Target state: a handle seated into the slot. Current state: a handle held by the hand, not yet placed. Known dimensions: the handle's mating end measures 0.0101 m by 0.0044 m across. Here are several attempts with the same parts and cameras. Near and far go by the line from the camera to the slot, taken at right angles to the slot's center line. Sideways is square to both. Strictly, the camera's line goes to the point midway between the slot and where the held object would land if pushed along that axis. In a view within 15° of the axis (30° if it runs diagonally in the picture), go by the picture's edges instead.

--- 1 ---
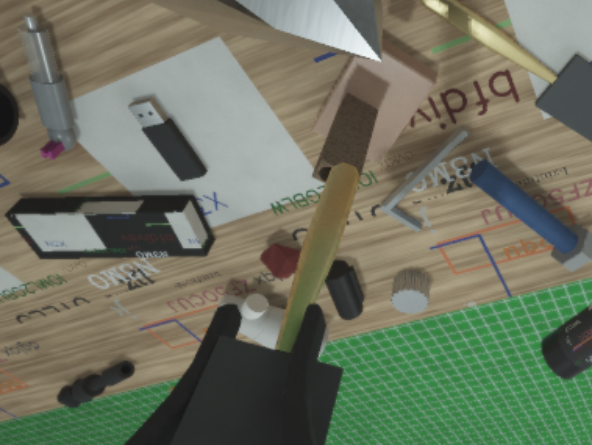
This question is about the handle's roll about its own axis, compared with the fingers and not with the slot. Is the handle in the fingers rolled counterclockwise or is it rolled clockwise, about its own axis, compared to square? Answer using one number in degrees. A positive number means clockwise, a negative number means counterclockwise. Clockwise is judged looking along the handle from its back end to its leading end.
25
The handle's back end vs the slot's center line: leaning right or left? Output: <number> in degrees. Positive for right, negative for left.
-1
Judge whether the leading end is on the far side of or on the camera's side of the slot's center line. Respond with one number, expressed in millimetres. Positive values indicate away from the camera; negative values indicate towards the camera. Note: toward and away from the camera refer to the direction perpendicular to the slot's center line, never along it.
-19.5
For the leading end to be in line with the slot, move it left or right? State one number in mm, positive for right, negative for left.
-3.0
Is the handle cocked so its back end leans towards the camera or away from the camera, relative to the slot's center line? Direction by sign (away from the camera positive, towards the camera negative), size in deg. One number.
5
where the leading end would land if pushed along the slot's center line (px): (356, 141)

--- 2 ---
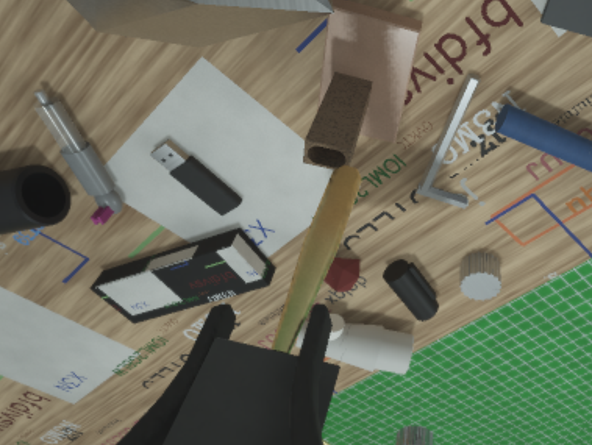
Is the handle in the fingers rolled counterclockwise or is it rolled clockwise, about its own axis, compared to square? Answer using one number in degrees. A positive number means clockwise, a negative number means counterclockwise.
18
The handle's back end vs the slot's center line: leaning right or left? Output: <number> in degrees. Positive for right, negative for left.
-3
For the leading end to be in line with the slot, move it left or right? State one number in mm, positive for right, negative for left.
-8.6
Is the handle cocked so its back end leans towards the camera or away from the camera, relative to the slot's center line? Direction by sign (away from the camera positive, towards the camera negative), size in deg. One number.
6
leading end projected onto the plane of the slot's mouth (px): (352, 160)

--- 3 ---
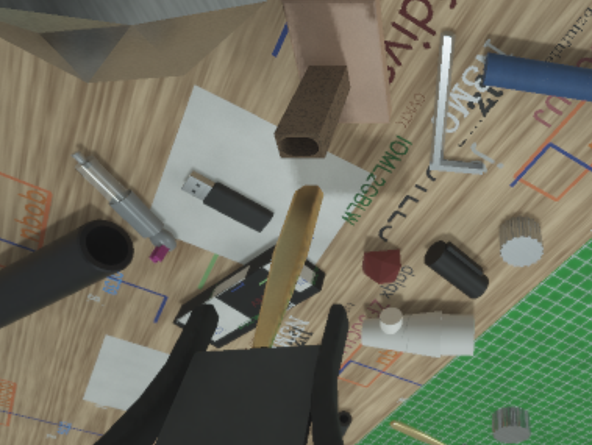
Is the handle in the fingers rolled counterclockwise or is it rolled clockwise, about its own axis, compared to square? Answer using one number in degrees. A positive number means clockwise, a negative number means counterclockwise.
0
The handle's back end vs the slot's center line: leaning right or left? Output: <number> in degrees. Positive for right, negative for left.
1
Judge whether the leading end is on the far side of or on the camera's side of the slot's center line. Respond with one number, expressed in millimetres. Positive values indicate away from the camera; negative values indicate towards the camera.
9.5
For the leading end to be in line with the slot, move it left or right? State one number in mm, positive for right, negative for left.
-8.6
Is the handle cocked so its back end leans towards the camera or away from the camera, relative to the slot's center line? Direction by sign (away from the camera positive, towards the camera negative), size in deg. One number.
-6
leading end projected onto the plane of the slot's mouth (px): (315, 175)

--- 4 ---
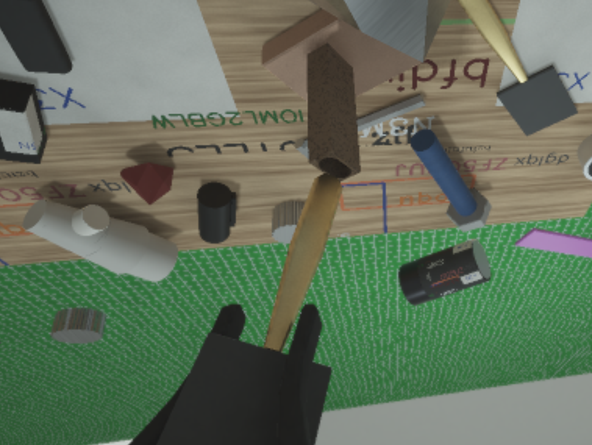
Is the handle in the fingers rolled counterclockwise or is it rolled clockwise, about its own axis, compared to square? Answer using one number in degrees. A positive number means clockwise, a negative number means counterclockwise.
29
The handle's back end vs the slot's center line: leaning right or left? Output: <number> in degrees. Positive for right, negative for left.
-12
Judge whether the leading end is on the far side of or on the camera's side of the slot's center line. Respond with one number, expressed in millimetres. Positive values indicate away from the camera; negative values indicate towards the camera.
1.2
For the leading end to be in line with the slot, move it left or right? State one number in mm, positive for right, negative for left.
1.7
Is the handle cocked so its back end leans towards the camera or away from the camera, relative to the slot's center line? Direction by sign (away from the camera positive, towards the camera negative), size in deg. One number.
-17
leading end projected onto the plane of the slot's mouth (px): (330, 170)

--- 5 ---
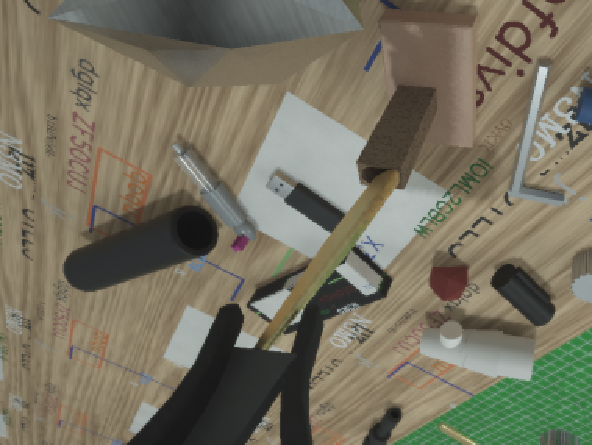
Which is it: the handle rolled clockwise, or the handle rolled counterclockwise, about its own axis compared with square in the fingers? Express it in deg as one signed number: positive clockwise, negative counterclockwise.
-26
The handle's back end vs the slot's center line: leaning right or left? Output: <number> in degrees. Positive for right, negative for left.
-9
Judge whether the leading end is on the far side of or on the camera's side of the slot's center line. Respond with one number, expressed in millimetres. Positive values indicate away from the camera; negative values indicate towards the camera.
-4.4
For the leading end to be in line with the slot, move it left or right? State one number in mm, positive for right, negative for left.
-3.0
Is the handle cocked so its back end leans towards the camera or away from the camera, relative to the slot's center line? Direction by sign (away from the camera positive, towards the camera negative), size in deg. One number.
7
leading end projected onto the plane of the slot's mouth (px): (392, 171)

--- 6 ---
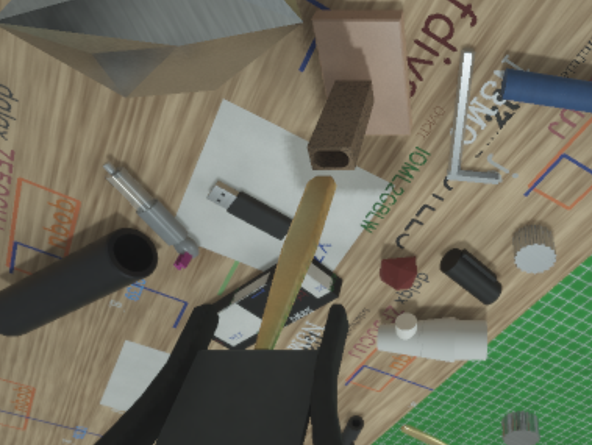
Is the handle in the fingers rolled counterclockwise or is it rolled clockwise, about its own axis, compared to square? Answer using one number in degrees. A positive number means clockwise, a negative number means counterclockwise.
0
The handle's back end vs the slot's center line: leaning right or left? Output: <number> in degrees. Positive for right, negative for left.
0
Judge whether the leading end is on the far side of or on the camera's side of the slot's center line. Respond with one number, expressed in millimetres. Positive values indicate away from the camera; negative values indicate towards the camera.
0.0
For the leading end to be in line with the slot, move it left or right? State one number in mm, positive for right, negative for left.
0.0
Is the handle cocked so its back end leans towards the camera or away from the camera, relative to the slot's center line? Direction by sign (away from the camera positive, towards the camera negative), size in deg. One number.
0
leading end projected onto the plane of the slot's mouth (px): (331, 159)
